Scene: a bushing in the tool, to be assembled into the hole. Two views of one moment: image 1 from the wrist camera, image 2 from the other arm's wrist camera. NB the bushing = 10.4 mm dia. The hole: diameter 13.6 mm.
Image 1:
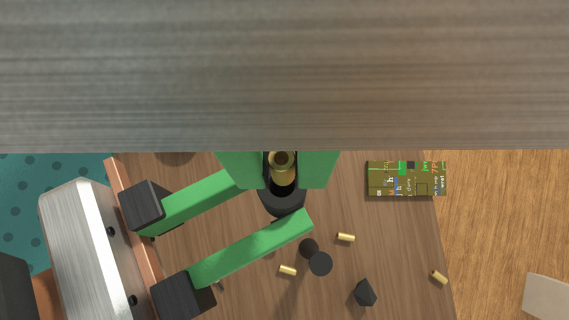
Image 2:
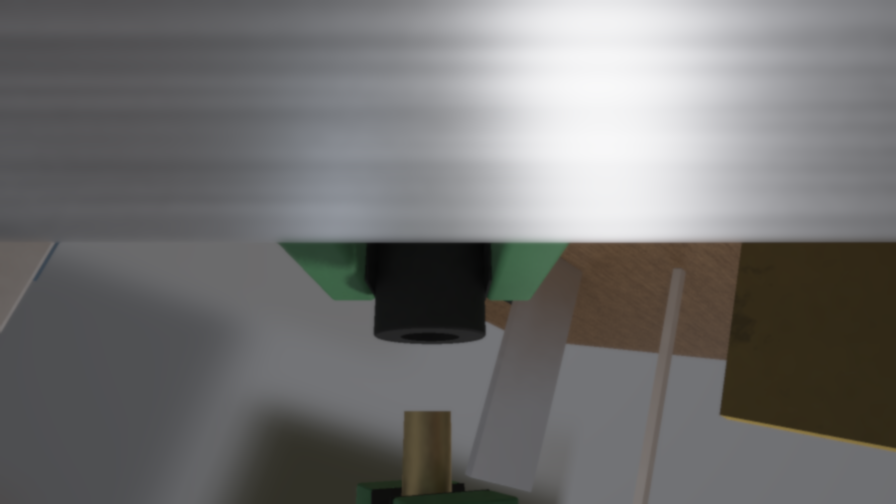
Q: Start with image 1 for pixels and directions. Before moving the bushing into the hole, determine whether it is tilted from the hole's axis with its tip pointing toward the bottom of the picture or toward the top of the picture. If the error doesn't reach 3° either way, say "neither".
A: neither

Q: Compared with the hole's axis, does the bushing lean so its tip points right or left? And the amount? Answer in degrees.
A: right, 0.1°

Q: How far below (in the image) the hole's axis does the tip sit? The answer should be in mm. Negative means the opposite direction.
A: -0.2
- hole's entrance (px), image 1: (281, 184)
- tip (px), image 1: (283, 174)
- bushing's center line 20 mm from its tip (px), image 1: (281, 160)
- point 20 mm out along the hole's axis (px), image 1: (280, 172)
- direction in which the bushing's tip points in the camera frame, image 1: [0.03, 0.32, 0.95]
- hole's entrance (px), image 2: (429, 337)
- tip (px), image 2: (427, 411)
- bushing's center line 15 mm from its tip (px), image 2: (426, 485)
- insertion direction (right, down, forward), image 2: [0.00, -0.95, 0.31]
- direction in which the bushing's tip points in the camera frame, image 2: [0.00, -0.95, 0.31]
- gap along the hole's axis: 16.1 mm
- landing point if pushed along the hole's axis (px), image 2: (428, 337)
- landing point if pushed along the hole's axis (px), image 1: (284, 183)
